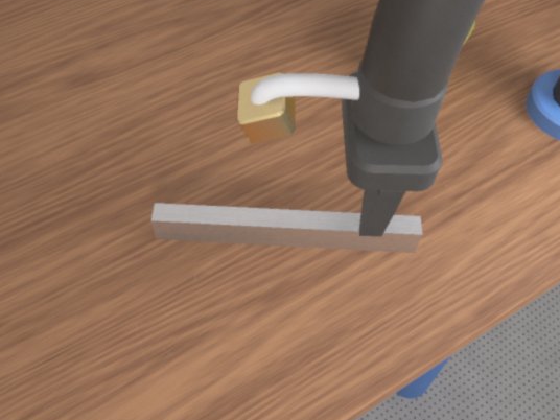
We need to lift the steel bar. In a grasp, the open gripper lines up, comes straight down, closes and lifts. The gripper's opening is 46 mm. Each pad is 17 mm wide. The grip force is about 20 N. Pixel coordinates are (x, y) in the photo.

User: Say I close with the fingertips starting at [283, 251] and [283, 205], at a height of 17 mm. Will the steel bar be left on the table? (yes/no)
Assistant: no
